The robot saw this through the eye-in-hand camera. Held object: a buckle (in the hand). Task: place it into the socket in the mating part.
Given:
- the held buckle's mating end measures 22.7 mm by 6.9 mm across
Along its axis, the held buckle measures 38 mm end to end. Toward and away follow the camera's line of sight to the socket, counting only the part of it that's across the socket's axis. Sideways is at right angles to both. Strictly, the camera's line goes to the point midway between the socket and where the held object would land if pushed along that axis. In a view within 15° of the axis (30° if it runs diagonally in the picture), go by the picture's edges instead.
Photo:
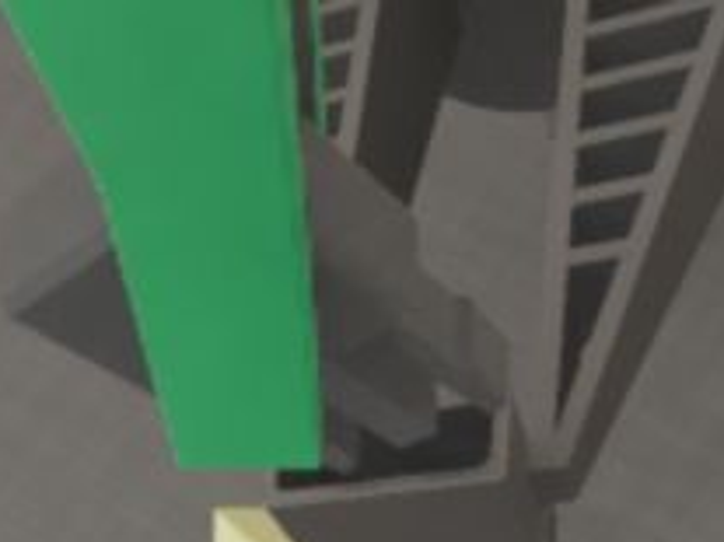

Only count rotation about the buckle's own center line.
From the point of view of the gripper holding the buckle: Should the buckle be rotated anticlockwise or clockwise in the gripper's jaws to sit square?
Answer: Anticlockwise
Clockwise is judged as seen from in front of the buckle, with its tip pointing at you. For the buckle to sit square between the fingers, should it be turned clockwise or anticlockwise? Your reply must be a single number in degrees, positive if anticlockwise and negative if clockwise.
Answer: -10
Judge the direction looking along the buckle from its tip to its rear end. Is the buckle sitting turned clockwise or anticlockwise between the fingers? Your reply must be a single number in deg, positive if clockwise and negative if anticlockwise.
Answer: -10
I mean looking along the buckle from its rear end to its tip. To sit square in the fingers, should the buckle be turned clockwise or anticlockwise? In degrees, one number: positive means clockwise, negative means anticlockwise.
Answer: -10
